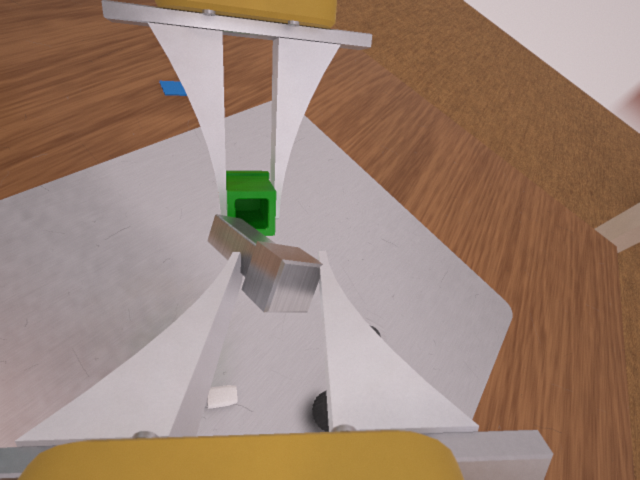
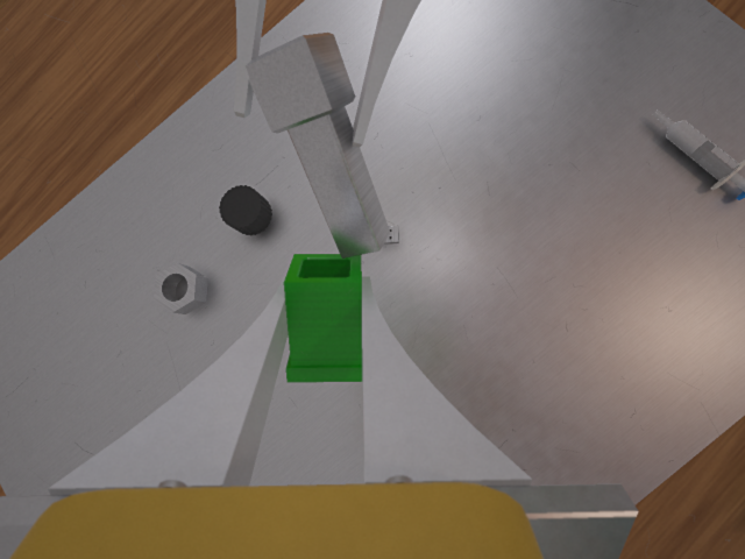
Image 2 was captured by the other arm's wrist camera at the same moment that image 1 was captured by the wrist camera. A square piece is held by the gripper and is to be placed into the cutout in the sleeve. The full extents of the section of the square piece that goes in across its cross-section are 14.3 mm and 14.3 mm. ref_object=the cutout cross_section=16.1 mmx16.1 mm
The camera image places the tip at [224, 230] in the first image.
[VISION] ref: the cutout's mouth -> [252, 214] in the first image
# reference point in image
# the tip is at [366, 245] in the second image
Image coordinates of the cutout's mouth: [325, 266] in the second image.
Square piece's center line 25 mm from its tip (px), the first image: [248, 249]
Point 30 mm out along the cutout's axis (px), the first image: [260, 238]
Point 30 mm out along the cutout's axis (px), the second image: [321, 174]
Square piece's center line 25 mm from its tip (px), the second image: [339, 175]
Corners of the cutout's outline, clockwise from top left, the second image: [303, 257], [350, 257], [349, 277], [297, 277]
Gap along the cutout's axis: 5.3 mm
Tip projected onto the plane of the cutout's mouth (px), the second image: [366, 260]
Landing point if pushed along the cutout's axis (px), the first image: [224, 226]

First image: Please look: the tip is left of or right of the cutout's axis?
Left

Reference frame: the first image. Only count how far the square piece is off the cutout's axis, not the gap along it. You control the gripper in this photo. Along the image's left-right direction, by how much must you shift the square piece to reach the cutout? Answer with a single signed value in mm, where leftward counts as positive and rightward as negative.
-14.5 mm

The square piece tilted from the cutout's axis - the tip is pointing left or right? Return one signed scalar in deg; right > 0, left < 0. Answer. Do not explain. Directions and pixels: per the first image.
-20

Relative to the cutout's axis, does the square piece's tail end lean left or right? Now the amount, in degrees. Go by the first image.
20 deg right

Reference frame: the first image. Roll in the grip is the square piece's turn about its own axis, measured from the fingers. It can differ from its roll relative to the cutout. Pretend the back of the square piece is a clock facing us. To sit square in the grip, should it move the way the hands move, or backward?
It should move backward, 24°.

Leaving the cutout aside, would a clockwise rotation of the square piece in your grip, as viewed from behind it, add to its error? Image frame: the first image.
Yes

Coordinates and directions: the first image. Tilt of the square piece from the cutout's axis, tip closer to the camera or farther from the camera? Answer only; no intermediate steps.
Closer

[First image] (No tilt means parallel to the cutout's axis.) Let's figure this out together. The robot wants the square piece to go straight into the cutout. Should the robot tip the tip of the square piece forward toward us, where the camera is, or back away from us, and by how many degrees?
Back away from us, 4 degrees.

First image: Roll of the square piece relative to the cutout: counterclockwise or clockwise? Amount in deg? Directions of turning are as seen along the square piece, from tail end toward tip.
19 deg clockwise

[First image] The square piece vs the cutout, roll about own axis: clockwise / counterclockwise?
Clockwise

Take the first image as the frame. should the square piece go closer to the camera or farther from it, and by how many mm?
closer to the camera, 2.5 mm

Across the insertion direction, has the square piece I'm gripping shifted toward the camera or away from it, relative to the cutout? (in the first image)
It has shifted away from the camera.

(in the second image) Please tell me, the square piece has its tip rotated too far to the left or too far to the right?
Too far to the right.

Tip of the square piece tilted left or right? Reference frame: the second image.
Right

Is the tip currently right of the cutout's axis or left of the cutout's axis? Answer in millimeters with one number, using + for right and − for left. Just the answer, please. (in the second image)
13.8

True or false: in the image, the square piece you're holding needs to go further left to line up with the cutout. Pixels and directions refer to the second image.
True
